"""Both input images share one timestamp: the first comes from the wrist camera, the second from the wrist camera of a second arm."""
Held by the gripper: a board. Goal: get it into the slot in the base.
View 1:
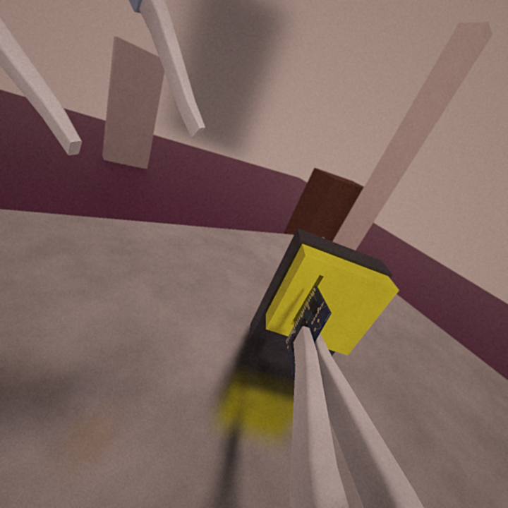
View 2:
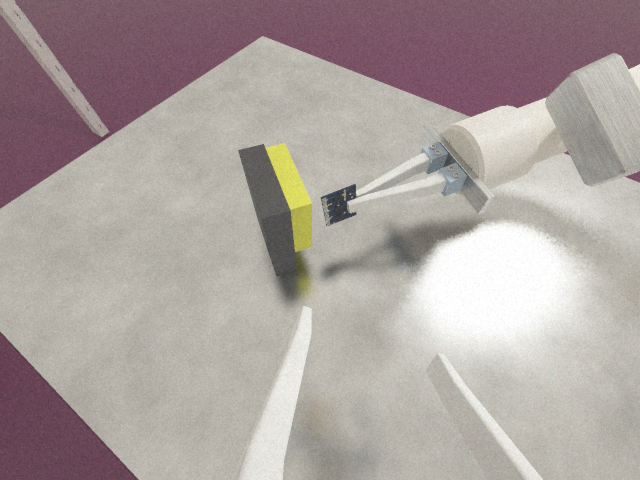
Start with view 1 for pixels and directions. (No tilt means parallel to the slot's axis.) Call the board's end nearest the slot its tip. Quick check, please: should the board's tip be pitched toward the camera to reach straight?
Yes
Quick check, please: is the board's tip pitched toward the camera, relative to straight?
No
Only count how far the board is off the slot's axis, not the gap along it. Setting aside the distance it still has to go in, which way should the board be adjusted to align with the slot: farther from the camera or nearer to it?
Farther
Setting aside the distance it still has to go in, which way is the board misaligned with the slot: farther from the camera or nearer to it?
Nearer
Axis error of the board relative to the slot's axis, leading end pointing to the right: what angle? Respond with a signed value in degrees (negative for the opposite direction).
-5
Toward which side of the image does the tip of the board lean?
Left
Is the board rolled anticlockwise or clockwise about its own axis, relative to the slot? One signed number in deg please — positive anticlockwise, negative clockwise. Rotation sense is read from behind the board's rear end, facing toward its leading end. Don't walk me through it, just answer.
-1
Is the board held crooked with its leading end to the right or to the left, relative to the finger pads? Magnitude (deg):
0°
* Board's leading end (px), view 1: (300, 314)
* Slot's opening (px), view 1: (306, 301)
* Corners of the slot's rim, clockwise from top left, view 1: (319, 274), (323, 276), (294, 325), (290, 324)
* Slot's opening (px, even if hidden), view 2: (305, 212)
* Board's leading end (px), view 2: (323, 212)
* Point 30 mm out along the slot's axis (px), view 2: (336, 203)
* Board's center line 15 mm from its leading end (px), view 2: (339, 206)
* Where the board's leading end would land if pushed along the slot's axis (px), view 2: (307, 217)
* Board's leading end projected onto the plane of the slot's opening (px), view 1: (298, 300)
